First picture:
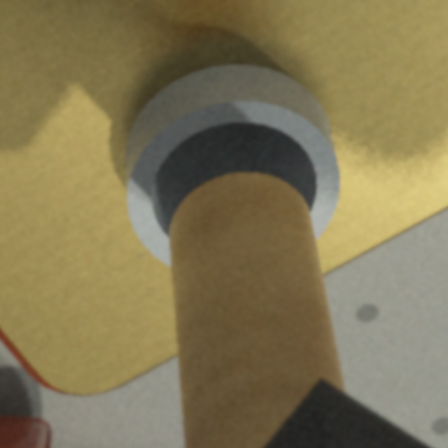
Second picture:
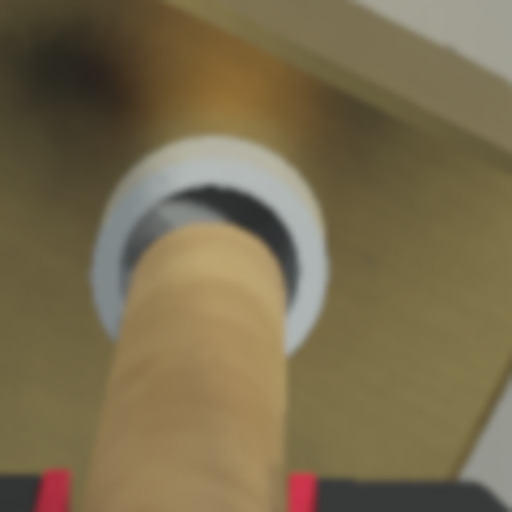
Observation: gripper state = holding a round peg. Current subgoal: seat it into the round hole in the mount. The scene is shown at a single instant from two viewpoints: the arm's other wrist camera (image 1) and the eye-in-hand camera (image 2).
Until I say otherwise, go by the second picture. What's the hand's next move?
It's lined up and straight, so slide it straight in.
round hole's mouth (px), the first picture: (235, 192)
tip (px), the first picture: (241, 232)
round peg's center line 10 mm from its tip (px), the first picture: (253, 323)
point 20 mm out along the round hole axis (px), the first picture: (259, 376)
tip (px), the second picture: (206, 300)
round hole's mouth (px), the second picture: (209, 273)
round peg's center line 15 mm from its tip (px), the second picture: (196, 397)
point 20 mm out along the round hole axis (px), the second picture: (198, 396)
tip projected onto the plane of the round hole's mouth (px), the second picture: (209, 273)
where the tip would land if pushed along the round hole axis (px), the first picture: (235, 192)
